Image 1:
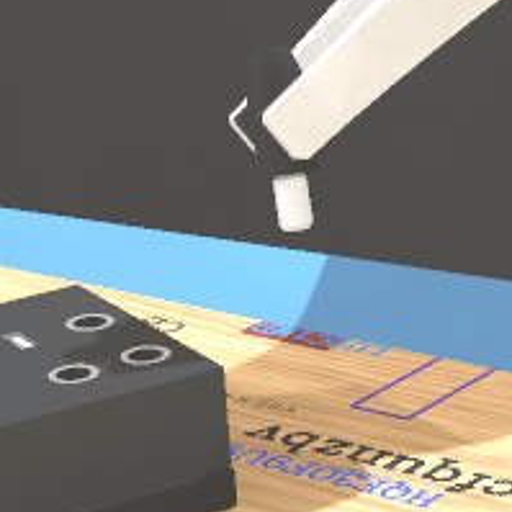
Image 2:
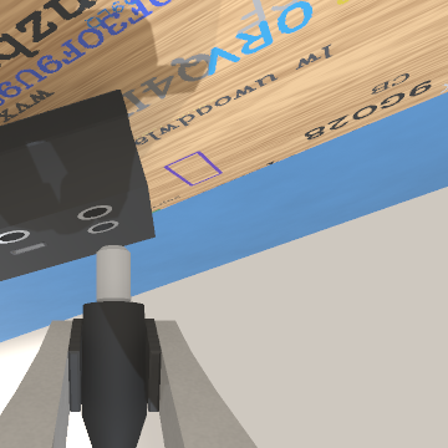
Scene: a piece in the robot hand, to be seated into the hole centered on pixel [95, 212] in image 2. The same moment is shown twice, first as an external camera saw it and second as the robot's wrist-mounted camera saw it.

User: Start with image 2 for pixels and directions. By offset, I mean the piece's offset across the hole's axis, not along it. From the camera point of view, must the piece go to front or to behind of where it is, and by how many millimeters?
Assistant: To behind, 41.9 mm
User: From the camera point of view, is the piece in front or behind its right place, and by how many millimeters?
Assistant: In front, 41.9 mm
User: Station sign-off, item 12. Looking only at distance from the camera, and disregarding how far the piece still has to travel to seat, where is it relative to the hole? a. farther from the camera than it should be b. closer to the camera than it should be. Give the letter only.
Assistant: b
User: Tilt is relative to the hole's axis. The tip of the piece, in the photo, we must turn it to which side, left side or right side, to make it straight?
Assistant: left
